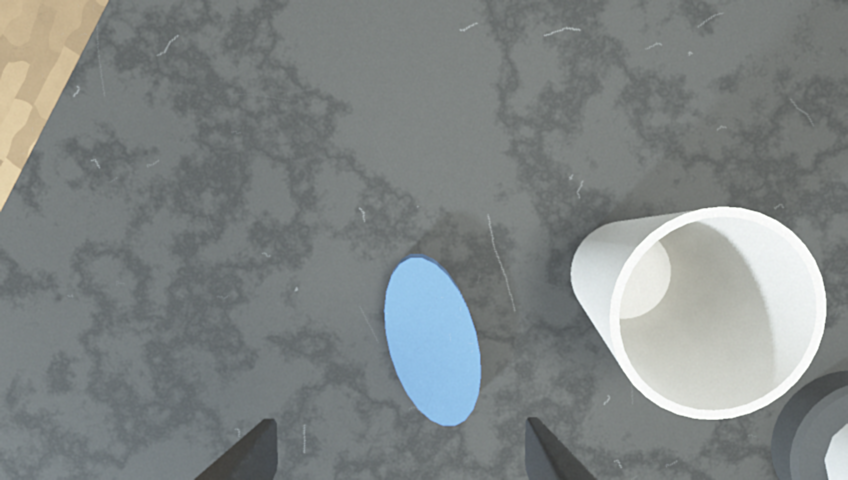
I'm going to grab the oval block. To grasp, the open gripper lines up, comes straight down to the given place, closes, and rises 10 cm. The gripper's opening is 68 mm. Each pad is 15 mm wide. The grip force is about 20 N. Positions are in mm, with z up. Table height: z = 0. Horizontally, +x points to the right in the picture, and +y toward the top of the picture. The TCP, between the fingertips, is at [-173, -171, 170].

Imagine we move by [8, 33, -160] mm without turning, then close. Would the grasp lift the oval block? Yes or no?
No
